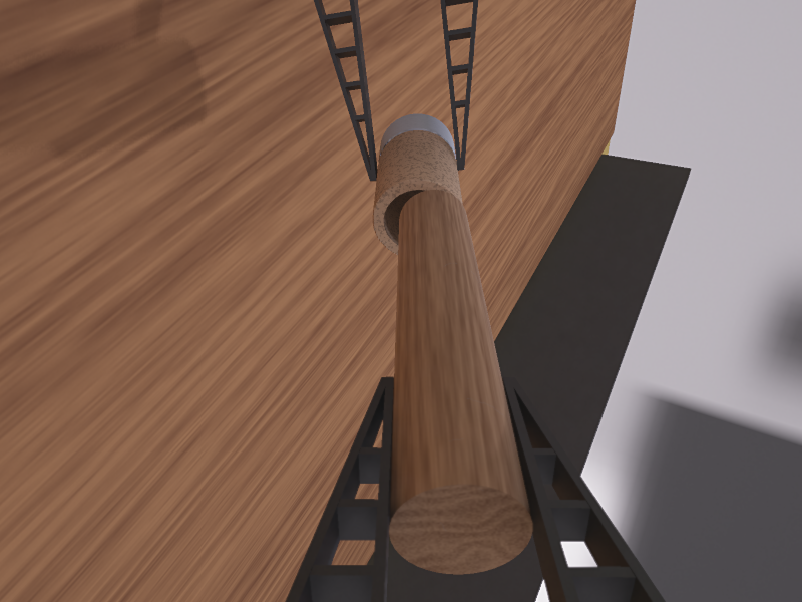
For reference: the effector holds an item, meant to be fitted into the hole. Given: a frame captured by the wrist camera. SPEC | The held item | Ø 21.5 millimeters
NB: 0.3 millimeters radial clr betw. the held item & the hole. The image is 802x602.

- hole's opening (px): (418, 221)
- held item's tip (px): (433, 221)
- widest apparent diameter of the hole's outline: 70 px
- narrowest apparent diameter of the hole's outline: 61 px
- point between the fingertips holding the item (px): (447, 389)
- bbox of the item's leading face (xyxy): [399, 189, 467, 252]
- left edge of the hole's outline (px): (383, 222)
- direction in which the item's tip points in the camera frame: [0.01, -0.54, 0.84]
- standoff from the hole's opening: 1.2 mm
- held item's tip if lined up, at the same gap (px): (418, 223)
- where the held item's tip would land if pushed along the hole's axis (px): (433, 220)

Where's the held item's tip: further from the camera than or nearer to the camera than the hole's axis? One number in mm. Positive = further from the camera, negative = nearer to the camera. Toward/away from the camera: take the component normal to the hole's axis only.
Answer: -0.2

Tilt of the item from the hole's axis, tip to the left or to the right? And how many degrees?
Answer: left, 1°

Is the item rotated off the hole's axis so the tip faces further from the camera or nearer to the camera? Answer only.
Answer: further

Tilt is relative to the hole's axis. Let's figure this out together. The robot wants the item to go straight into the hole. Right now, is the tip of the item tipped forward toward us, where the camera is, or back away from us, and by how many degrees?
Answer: Back away from us, 6 degrees.
